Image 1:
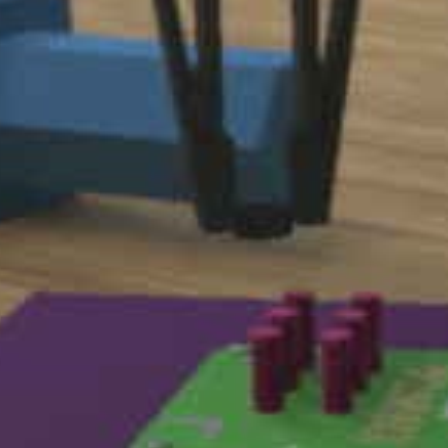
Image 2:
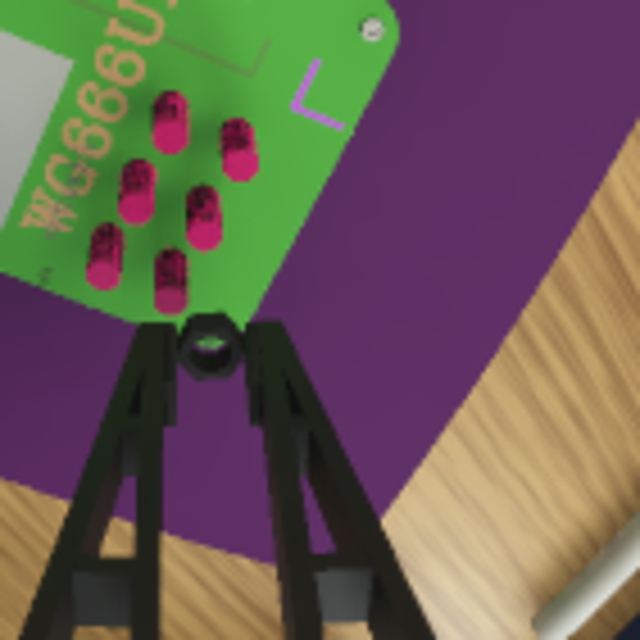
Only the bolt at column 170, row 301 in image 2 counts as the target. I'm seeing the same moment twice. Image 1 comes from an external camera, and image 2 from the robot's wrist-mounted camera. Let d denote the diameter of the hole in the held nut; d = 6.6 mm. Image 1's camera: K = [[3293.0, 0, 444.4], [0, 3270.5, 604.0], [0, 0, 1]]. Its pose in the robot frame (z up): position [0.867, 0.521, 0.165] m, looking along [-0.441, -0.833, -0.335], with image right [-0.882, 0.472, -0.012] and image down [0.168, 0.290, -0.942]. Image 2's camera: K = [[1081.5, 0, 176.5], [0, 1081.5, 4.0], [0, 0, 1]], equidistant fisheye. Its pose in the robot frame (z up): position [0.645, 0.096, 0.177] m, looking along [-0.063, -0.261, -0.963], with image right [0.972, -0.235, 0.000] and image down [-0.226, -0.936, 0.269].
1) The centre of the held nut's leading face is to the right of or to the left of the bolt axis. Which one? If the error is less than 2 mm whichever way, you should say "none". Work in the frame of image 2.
right
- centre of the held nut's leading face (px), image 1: [263, 235]
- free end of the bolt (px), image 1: [299, 292]
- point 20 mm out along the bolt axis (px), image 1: [296, 182]
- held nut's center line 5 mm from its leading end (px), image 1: [262, 207]
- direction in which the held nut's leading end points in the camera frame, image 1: [0.04, 0.96, 0.29]
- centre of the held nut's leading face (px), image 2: [209, 336]
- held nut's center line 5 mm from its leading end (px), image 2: [210, 355]
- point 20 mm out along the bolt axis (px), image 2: [170, 369]
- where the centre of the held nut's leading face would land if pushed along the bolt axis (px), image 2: [207, 300]
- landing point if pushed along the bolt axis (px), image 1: [265, 295]
